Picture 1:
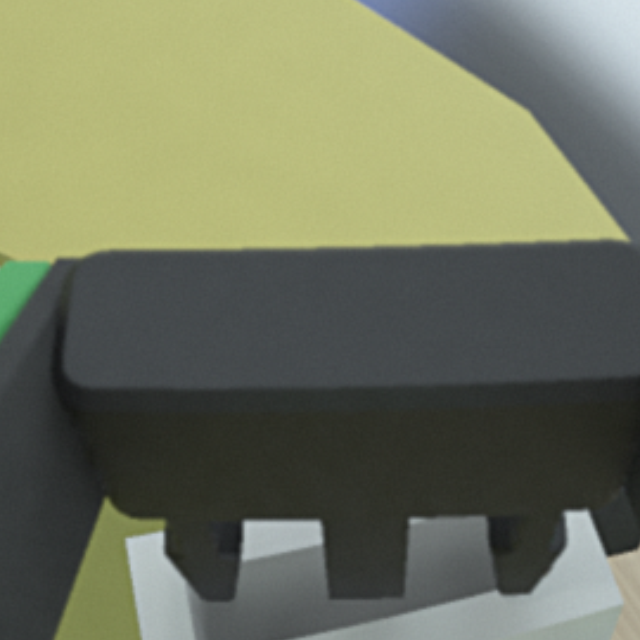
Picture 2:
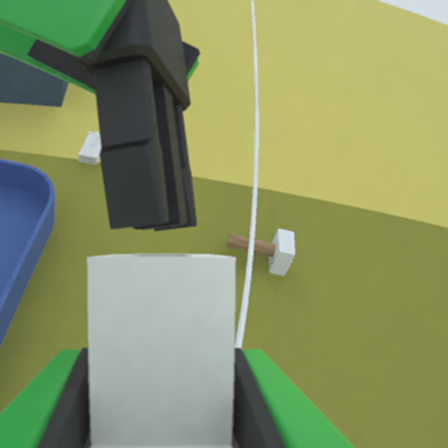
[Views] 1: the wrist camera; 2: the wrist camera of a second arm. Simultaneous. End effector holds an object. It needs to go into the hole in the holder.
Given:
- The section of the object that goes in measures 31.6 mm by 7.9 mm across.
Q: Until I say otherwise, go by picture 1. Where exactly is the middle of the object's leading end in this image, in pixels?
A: [365, 558]
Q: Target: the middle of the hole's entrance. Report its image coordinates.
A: [369, 577]
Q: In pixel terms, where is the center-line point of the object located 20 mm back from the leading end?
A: [364, 469]
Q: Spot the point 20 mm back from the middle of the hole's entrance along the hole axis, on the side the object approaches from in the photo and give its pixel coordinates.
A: [362, 468]
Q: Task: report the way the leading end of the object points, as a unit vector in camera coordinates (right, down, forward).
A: [0.03, 0.66, 0.75]
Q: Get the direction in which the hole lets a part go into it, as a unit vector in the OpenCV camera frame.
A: [0.05, 0.74, 0.67]
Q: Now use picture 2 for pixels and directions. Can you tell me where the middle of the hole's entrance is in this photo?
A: [161, 255]
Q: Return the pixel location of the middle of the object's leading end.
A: [160, 227]
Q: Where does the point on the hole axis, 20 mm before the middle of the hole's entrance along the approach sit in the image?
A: [161, 132]
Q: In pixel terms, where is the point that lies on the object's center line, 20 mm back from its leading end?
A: [146, 107]
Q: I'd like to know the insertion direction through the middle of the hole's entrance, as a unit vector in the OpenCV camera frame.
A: [0.00, 1.00, 0.06]
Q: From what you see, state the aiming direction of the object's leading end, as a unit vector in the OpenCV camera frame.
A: [0.12, 0.99, 0.05]
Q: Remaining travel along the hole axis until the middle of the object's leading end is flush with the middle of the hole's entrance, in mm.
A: 4 mm
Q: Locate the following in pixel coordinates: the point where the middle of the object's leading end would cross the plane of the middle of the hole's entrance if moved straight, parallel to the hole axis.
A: [160, 255]
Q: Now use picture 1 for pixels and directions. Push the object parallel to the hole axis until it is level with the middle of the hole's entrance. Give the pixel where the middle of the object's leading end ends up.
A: [367, 579]
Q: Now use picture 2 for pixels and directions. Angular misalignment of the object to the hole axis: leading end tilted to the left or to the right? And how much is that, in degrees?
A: 6.7° right
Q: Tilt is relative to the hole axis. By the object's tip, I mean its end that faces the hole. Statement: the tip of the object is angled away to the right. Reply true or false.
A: true
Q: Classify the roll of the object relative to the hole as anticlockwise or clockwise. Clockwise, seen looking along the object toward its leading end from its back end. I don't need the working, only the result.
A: clockwise
